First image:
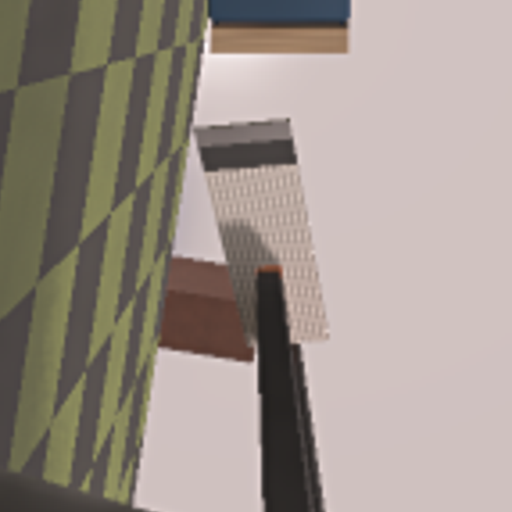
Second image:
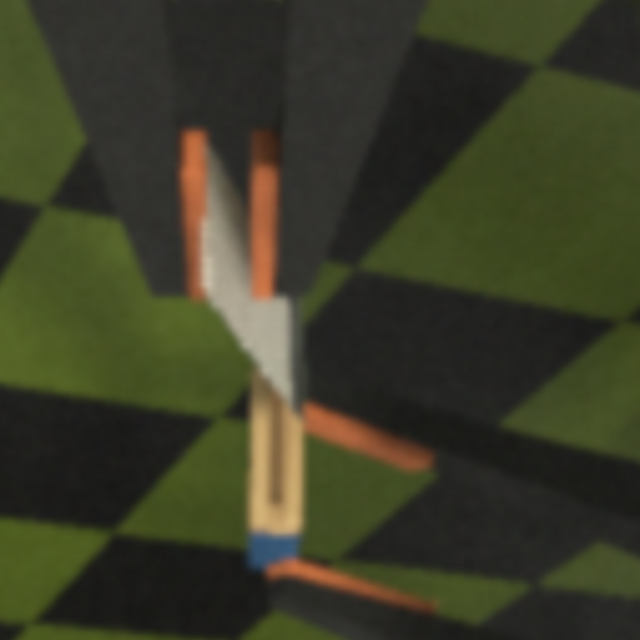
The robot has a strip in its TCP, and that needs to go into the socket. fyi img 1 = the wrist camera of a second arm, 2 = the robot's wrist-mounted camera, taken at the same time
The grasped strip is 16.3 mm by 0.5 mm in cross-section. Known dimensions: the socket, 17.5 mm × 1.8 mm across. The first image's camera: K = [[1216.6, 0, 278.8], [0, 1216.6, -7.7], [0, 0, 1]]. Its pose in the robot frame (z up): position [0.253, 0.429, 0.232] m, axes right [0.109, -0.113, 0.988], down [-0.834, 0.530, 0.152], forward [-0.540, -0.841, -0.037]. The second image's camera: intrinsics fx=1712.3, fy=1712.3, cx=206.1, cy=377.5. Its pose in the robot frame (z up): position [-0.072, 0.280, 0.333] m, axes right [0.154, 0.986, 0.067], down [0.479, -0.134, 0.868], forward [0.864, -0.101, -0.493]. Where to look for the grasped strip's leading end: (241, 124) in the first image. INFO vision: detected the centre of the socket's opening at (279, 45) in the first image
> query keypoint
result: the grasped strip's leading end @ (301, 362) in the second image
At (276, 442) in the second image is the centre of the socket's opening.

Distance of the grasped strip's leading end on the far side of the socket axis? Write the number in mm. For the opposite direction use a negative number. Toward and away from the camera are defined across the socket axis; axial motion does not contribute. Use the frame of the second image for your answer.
7
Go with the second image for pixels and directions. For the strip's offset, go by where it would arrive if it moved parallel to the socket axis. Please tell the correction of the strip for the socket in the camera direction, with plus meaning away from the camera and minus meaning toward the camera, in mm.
-7 mm
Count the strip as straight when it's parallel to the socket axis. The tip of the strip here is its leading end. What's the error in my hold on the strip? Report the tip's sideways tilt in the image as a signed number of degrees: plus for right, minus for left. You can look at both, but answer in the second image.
10.9°
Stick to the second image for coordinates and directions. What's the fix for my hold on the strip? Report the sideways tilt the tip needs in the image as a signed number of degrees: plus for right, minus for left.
-10.9°
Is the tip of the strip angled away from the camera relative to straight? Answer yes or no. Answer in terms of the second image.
yes
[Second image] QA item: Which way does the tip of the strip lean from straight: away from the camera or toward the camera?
The tip leans 8.9° away from the camera.
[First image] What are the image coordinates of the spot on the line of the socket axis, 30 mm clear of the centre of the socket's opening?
(279, 198)
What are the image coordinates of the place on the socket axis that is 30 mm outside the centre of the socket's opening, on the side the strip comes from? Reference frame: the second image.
(282, 356)
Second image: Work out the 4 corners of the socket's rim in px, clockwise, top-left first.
(271, 383), (283, 383), (282, 503), (269, 503)
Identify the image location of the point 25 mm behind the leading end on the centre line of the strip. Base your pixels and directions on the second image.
(266, 309)
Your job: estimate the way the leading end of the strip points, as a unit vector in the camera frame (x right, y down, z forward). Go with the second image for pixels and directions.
[0.22, 0.25, 0.94]
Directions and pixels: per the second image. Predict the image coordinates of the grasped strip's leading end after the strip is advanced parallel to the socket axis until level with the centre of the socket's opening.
(298, 400)
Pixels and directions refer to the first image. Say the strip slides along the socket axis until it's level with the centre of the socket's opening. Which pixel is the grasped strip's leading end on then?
(240, 54)
